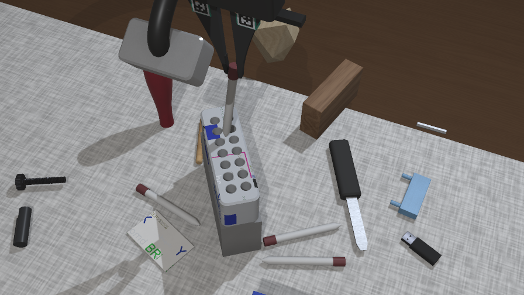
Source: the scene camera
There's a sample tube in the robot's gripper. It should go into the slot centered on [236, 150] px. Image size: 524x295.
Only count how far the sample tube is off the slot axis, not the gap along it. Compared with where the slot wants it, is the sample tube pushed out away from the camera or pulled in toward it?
Pushed out
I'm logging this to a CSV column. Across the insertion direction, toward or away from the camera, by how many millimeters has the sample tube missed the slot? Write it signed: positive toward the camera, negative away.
-16.2
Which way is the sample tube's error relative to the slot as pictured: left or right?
Left
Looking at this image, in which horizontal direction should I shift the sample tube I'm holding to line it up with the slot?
To the right.
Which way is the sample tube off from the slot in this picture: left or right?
left
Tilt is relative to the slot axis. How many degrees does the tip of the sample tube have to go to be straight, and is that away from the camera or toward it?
7°, away from the camera
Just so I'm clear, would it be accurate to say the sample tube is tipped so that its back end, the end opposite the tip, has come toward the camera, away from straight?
No
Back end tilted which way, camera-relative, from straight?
Away from the camera.
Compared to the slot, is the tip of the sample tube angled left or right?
Left.
